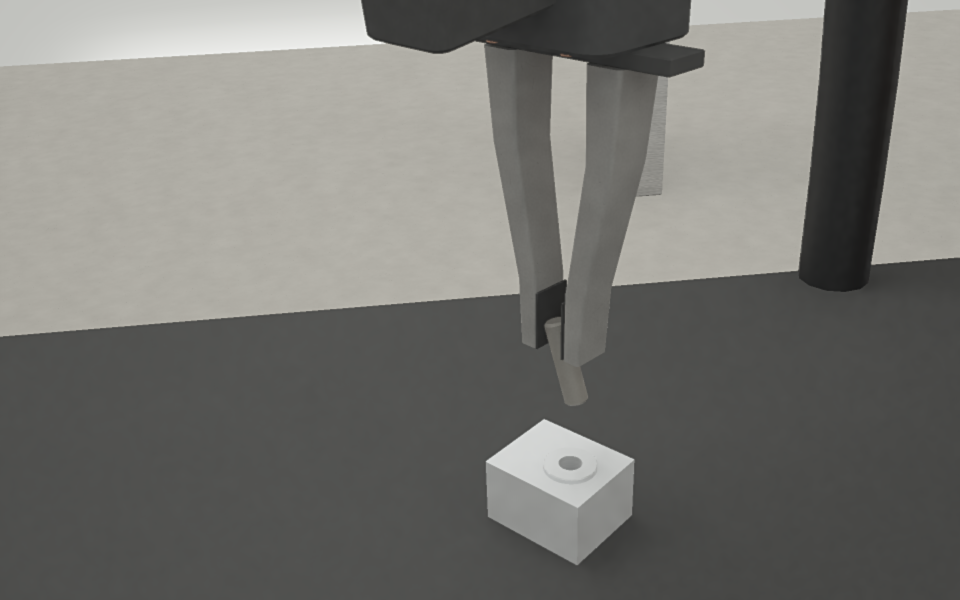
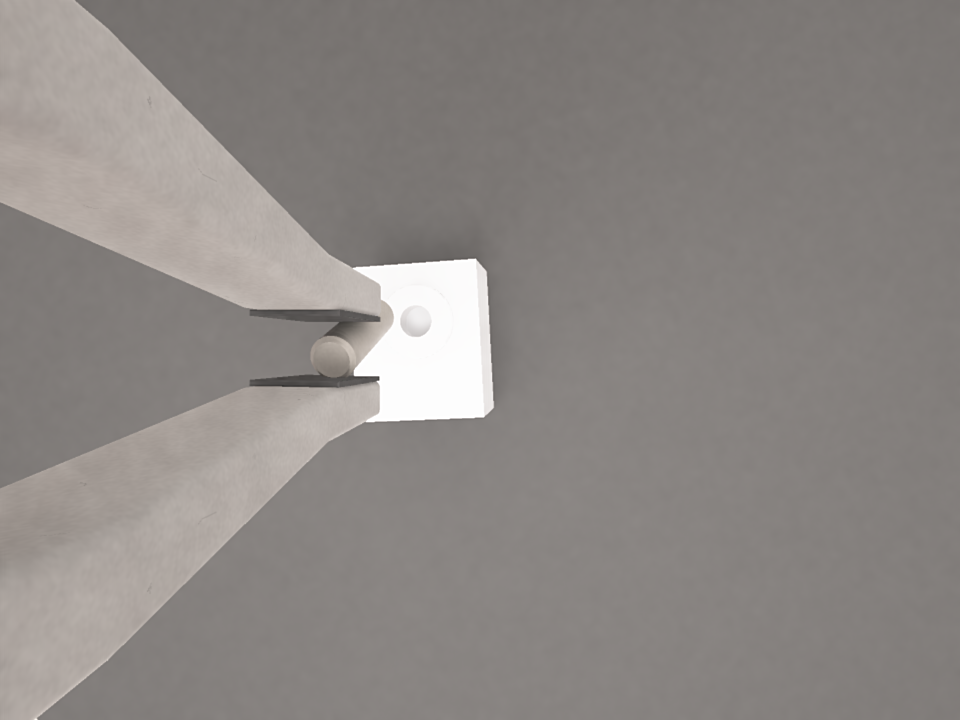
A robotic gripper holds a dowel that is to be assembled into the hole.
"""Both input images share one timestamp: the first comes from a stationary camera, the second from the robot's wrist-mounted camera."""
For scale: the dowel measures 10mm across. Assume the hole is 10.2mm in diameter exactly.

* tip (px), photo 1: x=577, y=401
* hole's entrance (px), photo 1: x=570, y=462
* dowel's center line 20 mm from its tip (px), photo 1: x=565, y=357
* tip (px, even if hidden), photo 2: x=376, y=315
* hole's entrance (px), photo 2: x=415, y=321
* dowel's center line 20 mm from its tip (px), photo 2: x=354, y=337
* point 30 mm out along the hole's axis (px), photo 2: x=390, y=315
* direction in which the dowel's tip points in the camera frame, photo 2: [0.10, -0.32, 0.94]
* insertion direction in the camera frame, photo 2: [0.12, -0.02, 0.99]
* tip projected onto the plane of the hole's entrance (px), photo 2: x=403, y=320
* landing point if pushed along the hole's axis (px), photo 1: x=576, y=459
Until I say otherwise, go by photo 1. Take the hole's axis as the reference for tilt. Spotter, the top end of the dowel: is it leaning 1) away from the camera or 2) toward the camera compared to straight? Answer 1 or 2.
1
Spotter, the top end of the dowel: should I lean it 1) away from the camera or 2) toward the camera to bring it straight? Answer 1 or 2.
2
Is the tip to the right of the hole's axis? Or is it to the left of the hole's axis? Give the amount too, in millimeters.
2.5 mm right
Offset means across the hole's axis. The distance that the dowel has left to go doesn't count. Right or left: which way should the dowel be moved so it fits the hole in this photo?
left
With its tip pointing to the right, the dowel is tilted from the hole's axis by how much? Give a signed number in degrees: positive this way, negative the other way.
+14
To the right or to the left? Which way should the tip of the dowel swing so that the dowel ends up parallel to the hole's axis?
left
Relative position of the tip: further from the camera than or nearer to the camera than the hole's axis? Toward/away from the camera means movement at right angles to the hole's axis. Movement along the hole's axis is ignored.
further
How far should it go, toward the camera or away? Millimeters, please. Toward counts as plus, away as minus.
+2.9 mm
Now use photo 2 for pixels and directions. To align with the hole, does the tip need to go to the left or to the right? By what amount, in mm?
3.8 mm right
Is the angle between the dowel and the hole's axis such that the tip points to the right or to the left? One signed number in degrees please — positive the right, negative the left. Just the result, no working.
-1
